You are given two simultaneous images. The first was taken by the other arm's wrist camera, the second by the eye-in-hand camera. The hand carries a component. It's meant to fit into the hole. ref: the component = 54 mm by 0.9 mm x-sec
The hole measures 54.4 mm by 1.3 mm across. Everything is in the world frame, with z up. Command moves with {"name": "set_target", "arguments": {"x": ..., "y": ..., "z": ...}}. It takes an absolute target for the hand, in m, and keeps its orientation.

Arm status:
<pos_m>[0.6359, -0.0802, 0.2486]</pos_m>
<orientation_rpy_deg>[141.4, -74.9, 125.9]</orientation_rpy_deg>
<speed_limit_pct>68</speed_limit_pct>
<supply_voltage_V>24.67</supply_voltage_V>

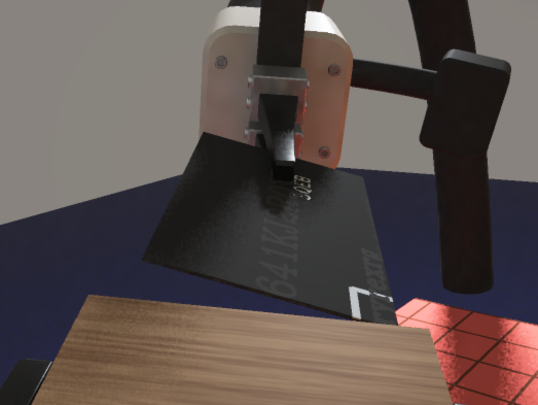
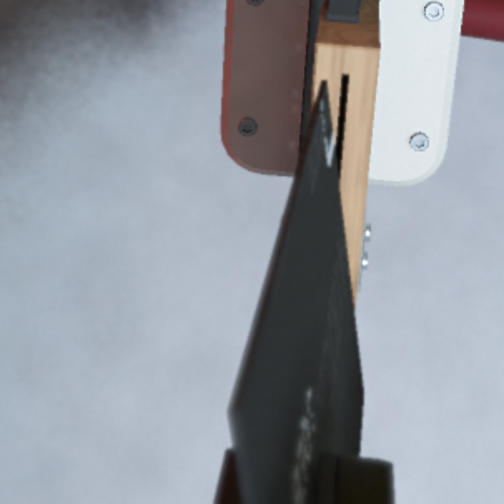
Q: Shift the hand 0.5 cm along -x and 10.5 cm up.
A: {"name": "set_target", "arguments": {"x": 0.6309, "y": -0.0802, "z": 0.3536}}
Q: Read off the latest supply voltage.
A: 24.67 V
